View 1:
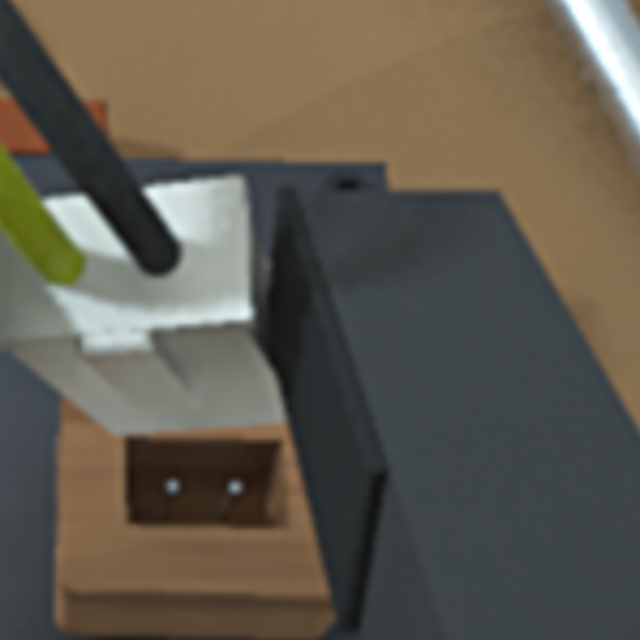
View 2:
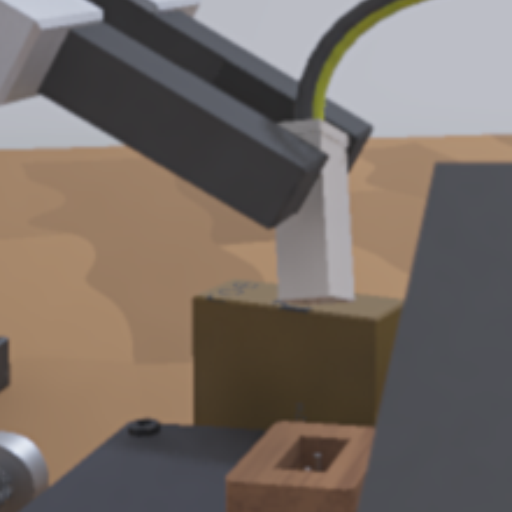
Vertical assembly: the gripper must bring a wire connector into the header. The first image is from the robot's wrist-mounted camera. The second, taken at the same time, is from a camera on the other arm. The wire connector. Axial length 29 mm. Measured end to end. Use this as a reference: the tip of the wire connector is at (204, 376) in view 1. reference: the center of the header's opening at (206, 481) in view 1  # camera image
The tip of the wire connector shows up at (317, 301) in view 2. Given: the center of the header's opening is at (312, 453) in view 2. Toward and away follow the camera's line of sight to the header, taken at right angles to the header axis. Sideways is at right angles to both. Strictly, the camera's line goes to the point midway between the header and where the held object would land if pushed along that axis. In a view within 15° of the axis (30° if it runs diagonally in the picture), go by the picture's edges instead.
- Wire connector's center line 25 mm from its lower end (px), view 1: (128, 282)
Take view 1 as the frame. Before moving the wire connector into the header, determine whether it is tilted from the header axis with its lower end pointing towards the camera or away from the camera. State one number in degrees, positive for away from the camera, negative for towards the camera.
+14
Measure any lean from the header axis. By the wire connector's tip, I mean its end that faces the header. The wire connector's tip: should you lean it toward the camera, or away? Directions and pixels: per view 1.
toward
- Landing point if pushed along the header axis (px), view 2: (317, 446)
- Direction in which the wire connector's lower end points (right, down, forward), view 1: [0.31, 0.36, 0.88]
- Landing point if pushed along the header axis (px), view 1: (173, 482)
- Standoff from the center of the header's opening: 26 mm
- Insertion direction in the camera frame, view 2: [-0.04, 0.98, 0.17]
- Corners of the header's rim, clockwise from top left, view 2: (300, 435), (351, 439), (325, 472), (272, 468)
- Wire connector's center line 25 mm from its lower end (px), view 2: (310, 155)
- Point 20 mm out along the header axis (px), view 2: (313, 339)
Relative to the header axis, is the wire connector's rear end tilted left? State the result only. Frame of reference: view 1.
Yes
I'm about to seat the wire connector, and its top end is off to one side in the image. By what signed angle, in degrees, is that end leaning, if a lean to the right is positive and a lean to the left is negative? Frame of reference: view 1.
-14°
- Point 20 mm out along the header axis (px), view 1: (233, 402)
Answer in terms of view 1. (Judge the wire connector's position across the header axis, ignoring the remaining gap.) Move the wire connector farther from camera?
Yes
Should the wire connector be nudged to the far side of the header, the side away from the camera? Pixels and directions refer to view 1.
Yes
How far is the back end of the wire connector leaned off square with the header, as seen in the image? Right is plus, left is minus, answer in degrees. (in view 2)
-3°
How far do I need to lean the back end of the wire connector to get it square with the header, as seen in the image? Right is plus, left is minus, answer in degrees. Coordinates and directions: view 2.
3°
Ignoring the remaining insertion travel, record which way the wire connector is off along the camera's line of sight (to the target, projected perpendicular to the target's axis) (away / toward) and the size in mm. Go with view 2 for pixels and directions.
Away, 3 mm
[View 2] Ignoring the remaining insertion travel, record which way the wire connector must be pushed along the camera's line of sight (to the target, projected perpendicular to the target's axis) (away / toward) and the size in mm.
Toward, 3 mm
